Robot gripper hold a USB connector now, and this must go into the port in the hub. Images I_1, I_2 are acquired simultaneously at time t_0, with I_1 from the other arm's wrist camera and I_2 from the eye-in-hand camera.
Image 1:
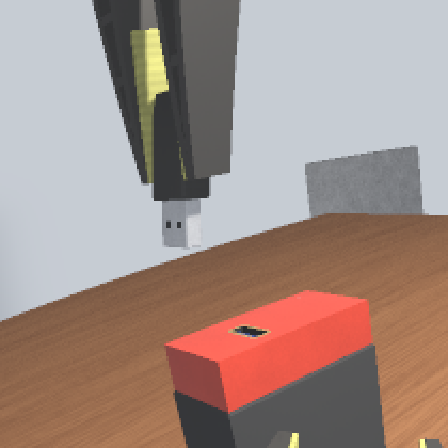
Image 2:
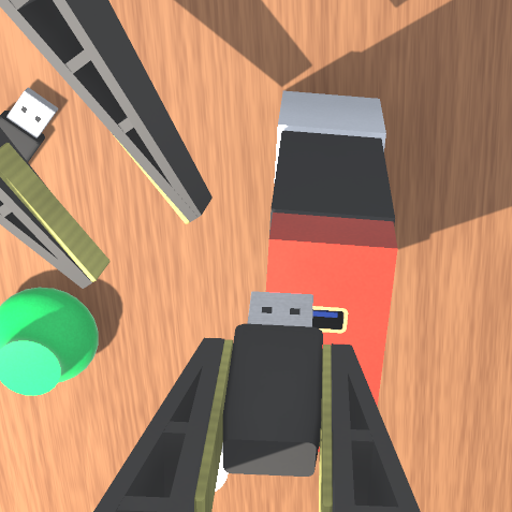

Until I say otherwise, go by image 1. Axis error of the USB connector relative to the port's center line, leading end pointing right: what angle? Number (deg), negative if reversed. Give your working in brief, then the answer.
Leading end at (181, 246)
20 mm back along its center line: (180, 167)
If it were straight, that would be at (169, 168)
The difference has a component of 10.5 px right
At about 3.97 px/mm, that's 10.5 / 3.97 = 2.6 mm
Its rear end leans asin(2.6 / 20) = 7° that way, so its leading end points left
Final answer: -7
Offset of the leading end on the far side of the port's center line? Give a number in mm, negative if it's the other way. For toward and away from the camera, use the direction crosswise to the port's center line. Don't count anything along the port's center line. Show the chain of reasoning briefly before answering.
Image 1: leading end at (181, 246), port at (248, 331)
Image 2: leading end at (282, 301), port at (317, 318)
Let g be the gap along the axis, d the offset away from image 1's camera, and s the offset to the right in image 1
s ≈ -14.3 mm
In image 1 it looks 24.1 mm out along the axis: 0.95 g + 0.3 d + 0.01 s = 24.1
In image 2 it looks -6.9 mm across the axis (right is positive): 0.81 d - 0.58 s = -6.9
Solving: g = 31.4 mm, d = -18.8 mm
Final answer: -18.8
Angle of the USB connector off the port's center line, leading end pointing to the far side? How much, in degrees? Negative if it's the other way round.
-5
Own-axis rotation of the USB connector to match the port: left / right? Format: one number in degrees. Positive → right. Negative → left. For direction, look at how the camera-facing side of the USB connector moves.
-1
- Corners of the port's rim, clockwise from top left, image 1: (230, 331), (243, 325), (268, 331), (255, 337)
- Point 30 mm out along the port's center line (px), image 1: (233, 232)
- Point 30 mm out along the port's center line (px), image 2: (315, 393)
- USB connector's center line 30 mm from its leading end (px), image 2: (273, 413)
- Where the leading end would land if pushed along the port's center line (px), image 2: (288, 232)
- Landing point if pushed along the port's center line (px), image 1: (203, 361)
